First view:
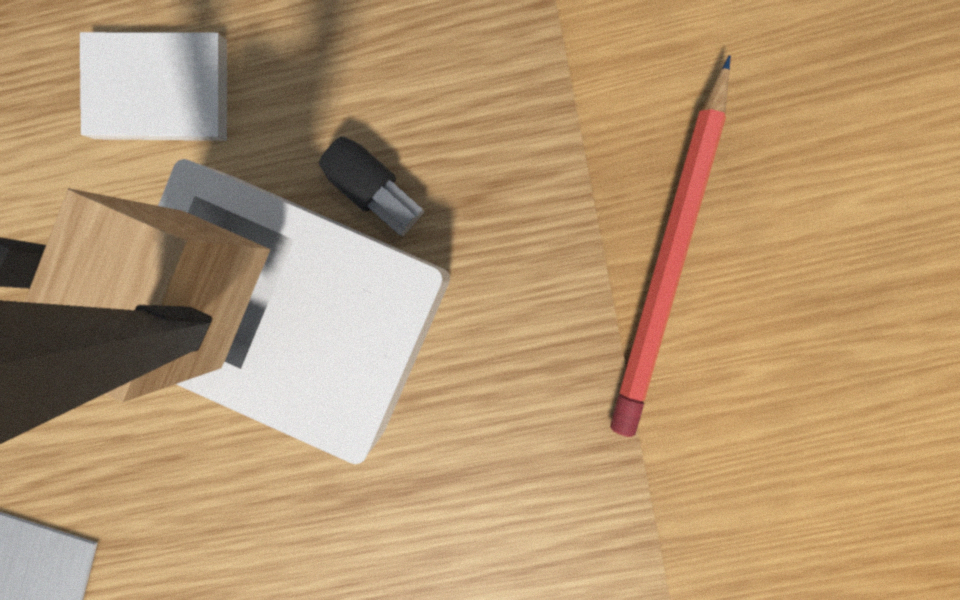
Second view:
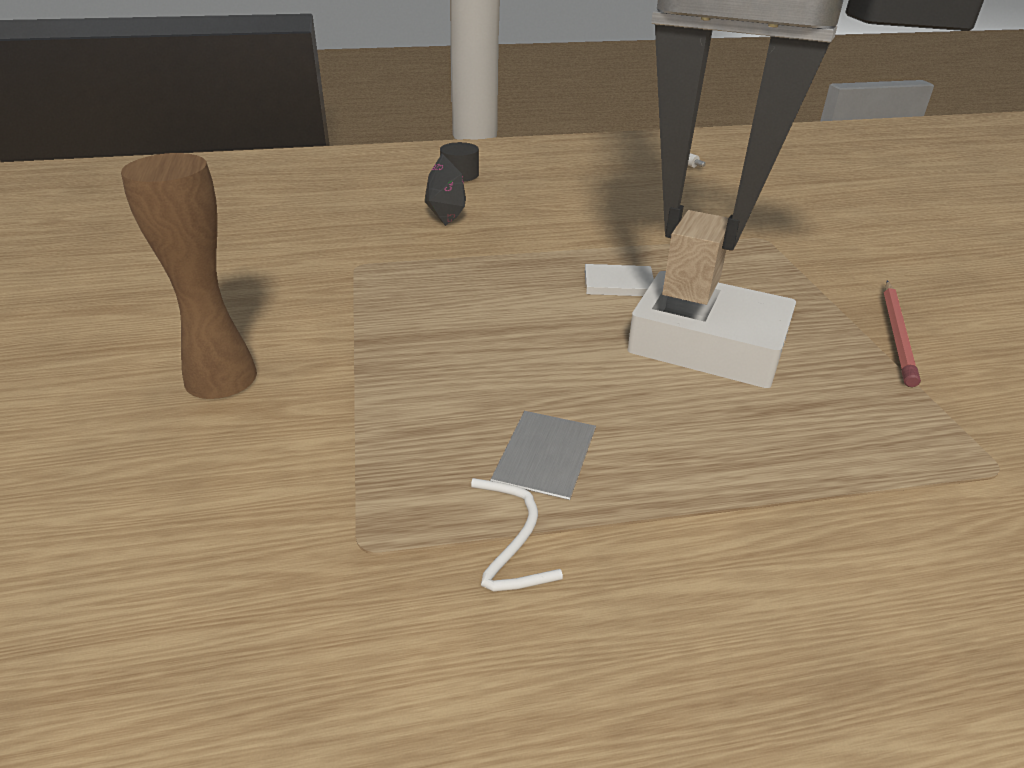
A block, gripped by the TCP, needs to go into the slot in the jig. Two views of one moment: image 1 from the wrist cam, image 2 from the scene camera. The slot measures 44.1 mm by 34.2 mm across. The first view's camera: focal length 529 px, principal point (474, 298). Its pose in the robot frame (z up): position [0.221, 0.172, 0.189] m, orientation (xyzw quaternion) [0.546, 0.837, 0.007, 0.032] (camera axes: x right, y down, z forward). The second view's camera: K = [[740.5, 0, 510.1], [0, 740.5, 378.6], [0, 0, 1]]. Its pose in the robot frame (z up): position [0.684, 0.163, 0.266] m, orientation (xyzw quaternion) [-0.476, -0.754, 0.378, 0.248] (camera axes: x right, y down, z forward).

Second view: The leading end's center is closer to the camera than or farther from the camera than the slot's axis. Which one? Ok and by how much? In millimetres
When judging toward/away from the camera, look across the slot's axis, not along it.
2 mm closer
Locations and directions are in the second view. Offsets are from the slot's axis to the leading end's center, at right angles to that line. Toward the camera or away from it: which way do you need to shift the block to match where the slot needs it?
Away
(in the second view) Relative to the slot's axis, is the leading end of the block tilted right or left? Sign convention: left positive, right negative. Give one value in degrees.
0
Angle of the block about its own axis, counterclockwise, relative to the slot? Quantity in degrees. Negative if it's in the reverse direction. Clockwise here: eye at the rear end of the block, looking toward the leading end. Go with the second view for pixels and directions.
0
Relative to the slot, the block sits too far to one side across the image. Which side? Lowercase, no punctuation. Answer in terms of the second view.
right
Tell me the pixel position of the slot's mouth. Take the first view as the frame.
(217, 283)
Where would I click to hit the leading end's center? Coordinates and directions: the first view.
(202, 289)
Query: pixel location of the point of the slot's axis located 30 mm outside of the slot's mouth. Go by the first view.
(155, 284)
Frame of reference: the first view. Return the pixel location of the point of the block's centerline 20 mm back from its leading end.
(159, 292)
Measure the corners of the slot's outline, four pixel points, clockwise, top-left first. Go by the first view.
(194, 195), (294, 239), (241, 369), (142, 325)
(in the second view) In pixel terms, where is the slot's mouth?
(687, 299)
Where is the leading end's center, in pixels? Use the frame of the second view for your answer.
(691, 286)
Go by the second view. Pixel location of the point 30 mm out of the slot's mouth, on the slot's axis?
(694, 257)
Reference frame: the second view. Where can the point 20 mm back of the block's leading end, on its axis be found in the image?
(697, 258)
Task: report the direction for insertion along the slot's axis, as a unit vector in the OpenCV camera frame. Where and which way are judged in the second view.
[-0.02, 0.81, 0.59]
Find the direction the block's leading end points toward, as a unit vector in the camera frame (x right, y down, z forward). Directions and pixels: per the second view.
[-0.02, 0.81, 0.59]
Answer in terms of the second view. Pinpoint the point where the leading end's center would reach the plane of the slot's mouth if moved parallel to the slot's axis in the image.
(689, 300)
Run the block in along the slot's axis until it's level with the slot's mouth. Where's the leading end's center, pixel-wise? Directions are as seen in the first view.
(221, 288)
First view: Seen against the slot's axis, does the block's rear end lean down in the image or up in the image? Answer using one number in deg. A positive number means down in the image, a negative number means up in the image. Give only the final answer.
0
